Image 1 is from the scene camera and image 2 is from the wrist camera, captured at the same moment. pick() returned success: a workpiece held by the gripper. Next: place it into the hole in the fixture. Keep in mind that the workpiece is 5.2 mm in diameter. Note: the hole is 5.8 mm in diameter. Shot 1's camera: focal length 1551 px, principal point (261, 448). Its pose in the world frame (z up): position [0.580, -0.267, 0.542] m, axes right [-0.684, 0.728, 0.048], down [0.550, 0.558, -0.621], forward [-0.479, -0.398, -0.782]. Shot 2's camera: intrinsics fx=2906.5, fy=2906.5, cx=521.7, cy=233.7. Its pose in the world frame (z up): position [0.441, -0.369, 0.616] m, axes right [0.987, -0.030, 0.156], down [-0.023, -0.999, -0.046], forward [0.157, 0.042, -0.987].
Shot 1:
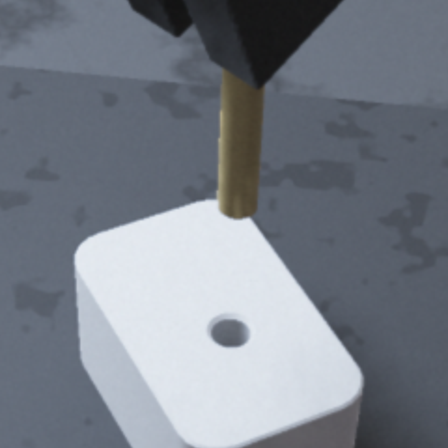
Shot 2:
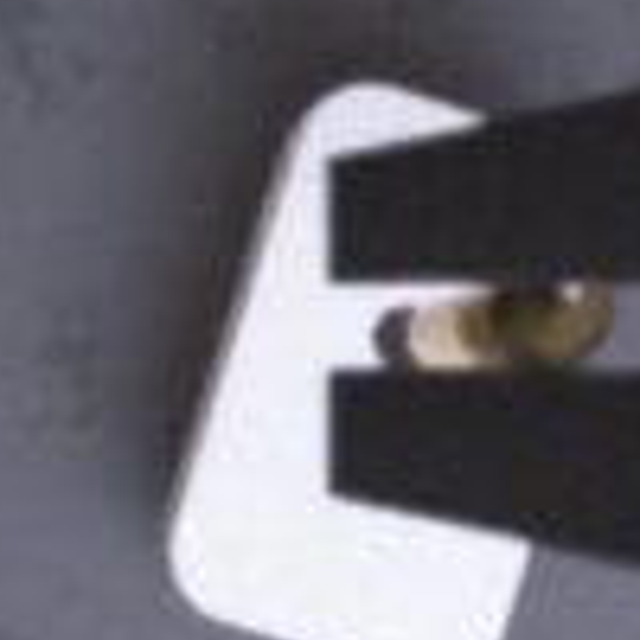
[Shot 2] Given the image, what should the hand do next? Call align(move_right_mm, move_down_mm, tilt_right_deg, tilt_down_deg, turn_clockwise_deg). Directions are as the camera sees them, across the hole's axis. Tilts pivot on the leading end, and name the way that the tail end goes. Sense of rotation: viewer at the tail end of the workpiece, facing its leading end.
align(0.1, 0.0, 0, 0, 0)
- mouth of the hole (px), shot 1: (231, 330)
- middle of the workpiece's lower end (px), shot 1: (237, 209)
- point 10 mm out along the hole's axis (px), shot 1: (233, 280)
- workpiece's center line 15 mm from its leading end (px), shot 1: (241, 118)
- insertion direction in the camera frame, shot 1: [-0.05, 0.62, 0.78]
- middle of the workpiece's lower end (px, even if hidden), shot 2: (442, 333)
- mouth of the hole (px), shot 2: (406, 336)
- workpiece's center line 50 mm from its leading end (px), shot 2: (556, 322)
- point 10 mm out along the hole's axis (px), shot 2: (421, 335)
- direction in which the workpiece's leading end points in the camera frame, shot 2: [-0.16, 0.05, 0.99]
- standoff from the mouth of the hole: 23.1 mm
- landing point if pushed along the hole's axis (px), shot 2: (406, 336)
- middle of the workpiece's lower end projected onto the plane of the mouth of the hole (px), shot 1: (231, 330)
